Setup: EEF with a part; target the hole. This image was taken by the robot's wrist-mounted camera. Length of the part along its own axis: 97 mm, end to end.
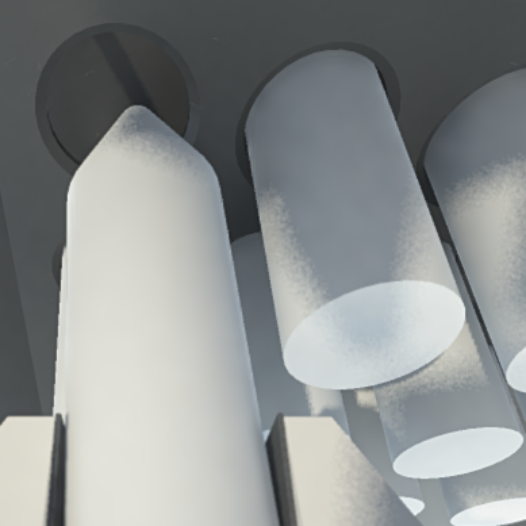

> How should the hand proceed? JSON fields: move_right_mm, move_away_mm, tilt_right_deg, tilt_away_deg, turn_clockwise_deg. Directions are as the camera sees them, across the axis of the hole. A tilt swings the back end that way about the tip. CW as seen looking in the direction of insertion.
{"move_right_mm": -3.7, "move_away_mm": 0.0, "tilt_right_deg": -2, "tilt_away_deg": 0, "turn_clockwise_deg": 0}

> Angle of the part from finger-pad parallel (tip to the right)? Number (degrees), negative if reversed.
-3.4
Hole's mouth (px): (118, 119)
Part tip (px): (137, 123)
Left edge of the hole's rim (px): (46, 119)
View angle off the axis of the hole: 31.6°
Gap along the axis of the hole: 1.2 mm
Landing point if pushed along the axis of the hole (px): (137, 119)
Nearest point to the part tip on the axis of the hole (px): (118, 122)
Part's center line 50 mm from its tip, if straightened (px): (143, 324)
